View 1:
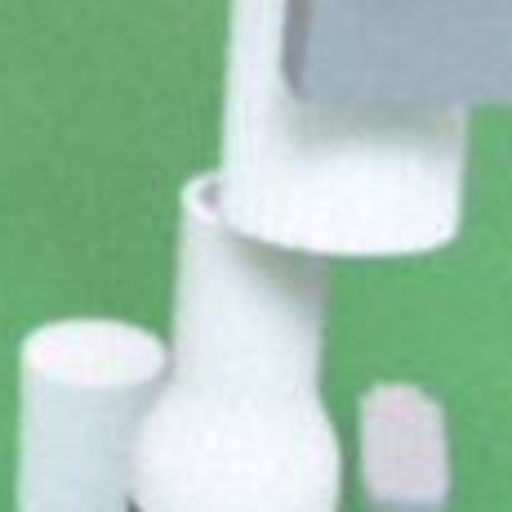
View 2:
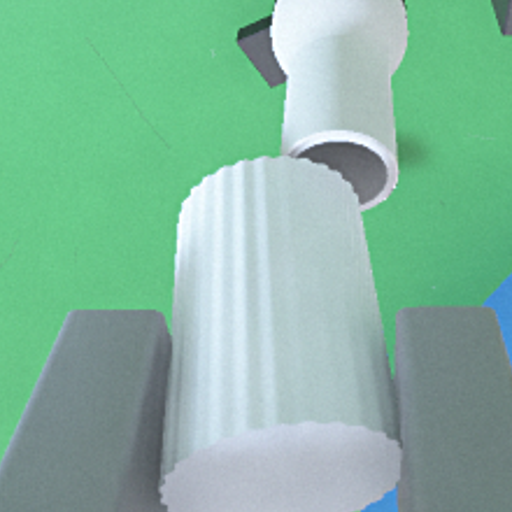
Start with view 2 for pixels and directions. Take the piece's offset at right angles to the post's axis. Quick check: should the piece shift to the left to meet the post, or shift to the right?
It should shift to the right.

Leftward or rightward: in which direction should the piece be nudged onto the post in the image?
Rightward

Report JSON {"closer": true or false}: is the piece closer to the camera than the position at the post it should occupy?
{"closer": false}

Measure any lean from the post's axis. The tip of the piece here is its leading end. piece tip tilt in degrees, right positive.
-8
